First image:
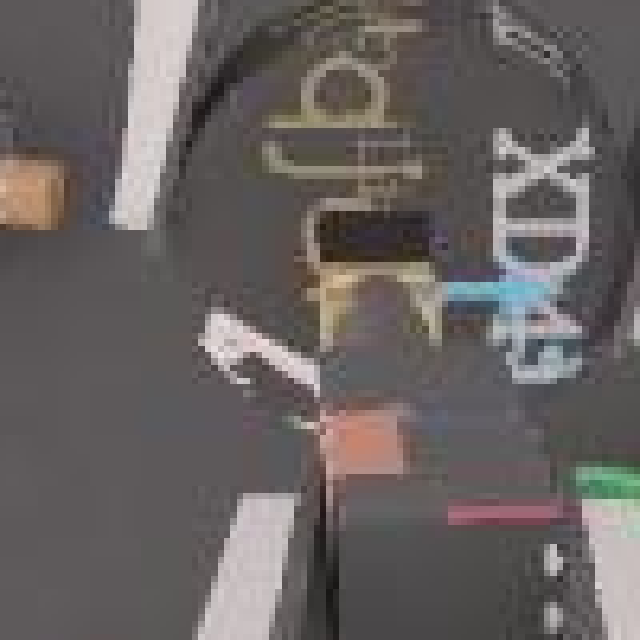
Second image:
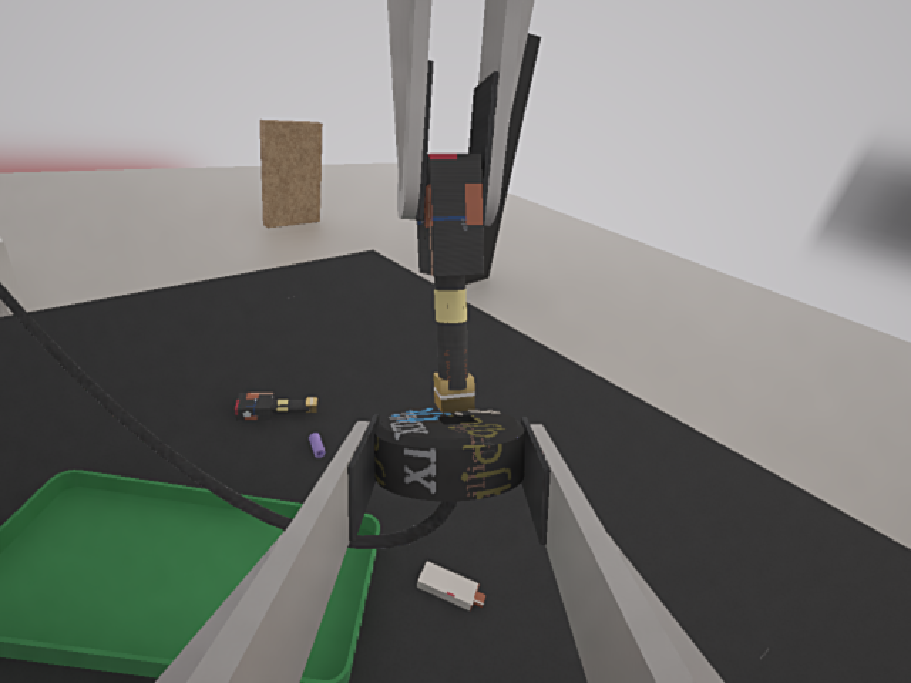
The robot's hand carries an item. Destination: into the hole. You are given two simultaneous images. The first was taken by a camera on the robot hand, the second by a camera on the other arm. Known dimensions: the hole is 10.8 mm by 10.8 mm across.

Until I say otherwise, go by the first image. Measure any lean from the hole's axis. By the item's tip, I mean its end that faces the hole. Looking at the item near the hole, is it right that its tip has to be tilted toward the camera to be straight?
Yes
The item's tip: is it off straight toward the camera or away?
Away, by 7°.
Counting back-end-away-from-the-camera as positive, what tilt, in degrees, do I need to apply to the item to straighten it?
7 degrees
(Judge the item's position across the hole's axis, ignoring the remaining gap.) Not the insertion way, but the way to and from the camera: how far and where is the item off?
4.1 mm too far from the camera
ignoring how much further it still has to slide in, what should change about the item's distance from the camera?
make it closer
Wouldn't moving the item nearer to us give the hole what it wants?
Yes
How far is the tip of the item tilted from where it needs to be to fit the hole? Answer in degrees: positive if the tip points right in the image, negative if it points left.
-4°
